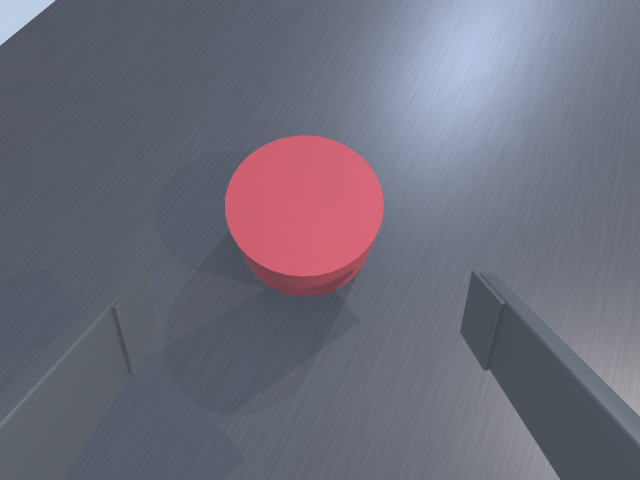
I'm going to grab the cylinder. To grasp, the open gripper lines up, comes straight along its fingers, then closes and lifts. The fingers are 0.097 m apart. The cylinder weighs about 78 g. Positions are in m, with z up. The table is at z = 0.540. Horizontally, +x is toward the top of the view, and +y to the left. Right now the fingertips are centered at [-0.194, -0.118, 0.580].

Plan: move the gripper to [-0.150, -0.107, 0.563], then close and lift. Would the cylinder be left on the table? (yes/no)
no
